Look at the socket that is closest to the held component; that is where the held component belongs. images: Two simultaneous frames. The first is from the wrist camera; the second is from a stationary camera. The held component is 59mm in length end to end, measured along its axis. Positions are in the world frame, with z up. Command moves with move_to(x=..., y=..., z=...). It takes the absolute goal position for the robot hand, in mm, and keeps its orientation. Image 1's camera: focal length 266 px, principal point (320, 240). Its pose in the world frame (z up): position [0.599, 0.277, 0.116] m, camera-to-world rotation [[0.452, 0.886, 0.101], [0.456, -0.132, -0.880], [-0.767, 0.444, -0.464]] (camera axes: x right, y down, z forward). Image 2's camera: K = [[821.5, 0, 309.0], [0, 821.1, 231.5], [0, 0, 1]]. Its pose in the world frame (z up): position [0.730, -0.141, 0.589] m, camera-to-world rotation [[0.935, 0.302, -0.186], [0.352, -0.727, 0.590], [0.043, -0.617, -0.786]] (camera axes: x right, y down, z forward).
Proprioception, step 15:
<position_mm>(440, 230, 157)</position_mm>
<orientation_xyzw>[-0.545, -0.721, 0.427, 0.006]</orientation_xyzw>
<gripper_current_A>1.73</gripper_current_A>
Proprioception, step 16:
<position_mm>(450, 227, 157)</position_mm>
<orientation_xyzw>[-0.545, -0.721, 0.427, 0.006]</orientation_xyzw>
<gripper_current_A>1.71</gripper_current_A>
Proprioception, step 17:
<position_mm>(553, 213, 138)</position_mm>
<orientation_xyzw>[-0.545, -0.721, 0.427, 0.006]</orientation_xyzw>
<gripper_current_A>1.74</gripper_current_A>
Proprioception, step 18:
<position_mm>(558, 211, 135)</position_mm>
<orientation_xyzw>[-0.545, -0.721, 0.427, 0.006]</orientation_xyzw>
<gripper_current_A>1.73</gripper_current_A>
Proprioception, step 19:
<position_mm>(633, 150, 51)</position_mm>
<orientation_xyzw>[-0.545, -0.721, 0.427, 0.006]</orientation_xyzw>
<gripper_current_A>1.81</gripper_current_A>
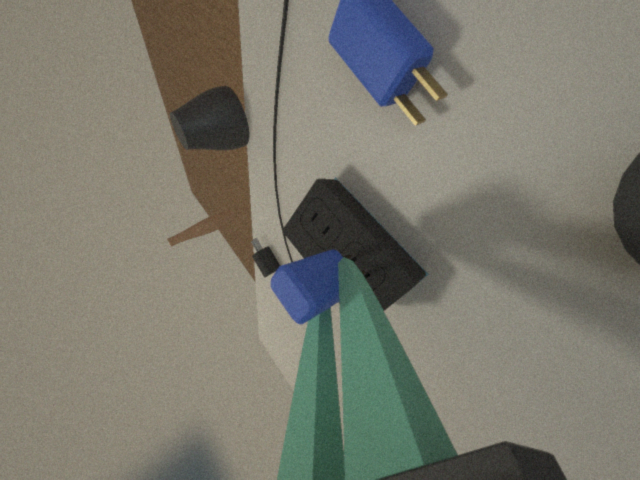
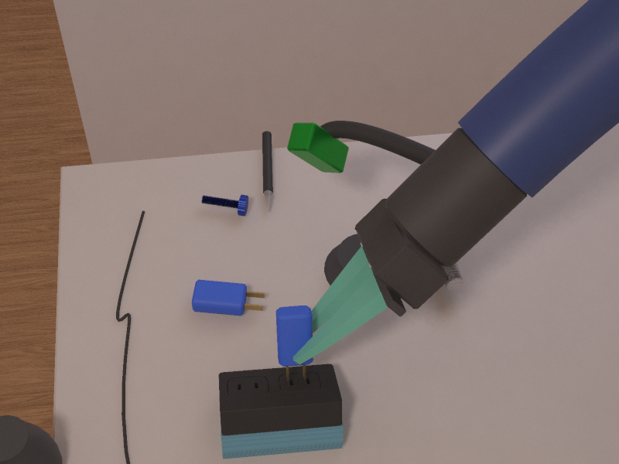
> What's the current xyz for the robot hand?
(633, 150, 51)
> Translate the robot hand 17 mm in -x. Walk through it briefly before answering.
Now at (633, 150, 51)
Move by (-17, 0, 0)
x: 633 - 17 = 616
y: 150 + 0 = 150
z: 51 + 0 = 51
So: move_to(x=616, y=150, z=51)
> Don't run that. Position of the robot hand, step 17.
(553, 213, 138)
